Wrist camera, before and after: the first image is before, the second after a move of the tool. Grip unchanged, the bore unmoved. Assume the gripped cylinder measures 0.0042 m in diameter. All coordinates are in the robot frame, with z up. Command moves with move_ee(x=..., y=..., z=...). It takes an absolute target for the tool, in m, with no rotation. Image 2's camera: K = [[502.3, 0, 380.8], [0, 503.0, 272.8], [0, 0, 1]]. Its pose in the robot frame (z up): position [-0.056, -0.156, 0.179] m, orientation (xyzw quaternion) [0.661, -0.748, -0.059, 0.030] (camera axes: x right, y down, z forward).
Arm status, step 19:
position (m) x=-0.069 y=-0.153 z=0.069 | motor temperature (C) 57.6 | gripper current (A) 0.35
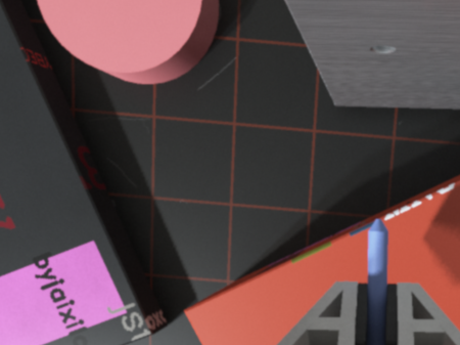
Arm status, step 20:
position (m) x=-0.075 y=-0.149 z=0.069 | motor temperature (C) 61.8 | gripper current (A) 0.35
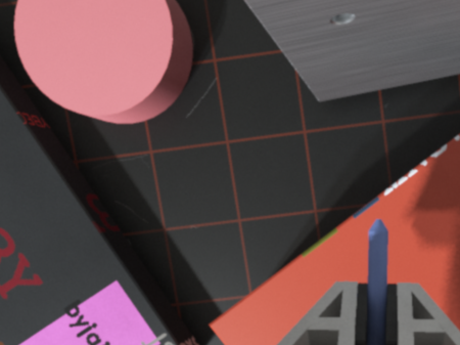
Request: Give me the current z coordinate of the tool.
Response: 0.069
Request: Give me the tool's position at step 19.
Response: x=-0.069 y=-0.153 z=0.069
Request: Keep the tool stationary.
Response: move_ee(x=-0.075, y=-0.149, z=0.069)
